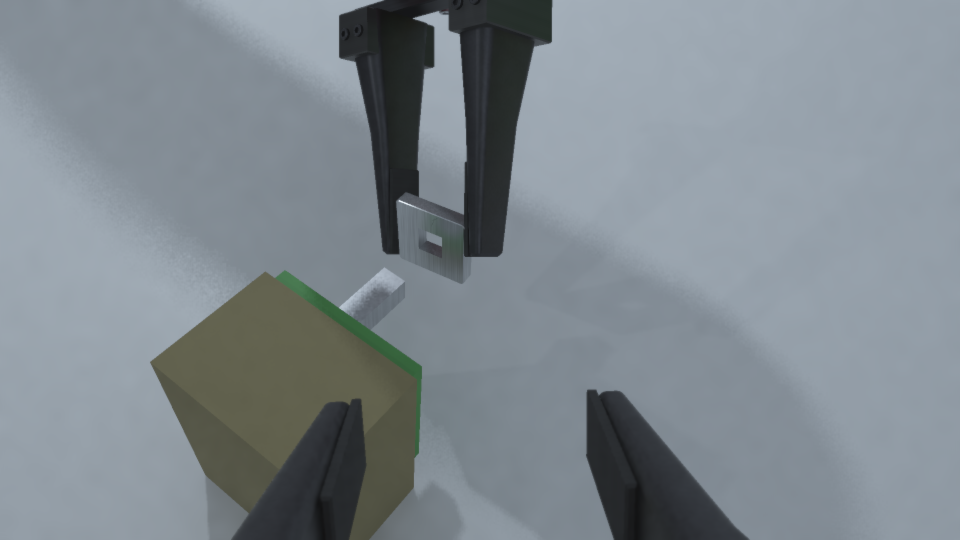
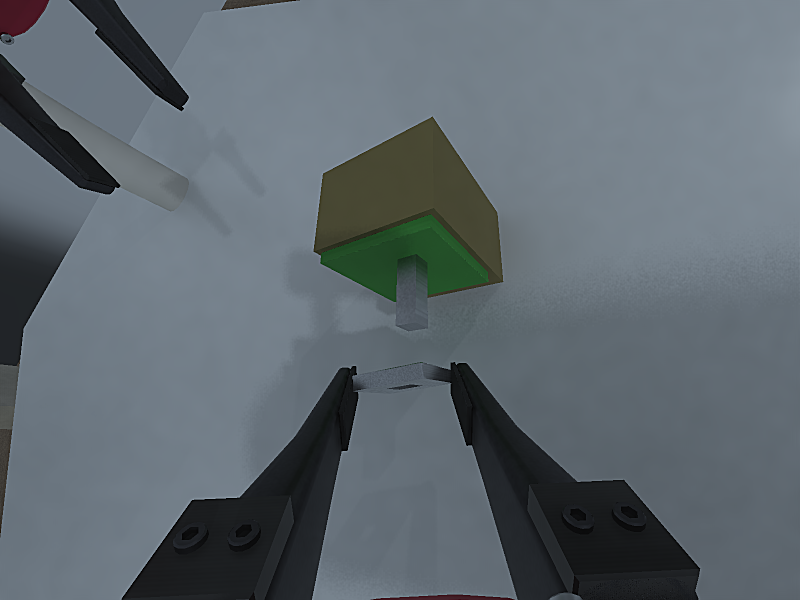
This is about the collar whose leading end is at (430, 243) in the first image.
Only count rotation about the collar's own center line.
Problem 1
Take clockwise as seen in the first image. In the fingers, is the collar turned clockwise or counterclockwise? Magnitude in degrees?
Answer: 27.2° clockwise
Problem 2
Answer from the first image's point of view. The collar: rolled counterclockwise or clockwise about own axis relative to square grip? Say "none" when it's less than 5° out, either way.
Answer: Clockwise
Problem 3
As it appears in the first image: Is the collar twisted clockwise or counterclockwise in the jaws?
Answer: Clockwise
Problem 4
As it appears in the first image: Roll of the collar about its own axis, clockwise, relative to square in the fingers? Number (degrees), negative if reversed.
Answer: +27.2
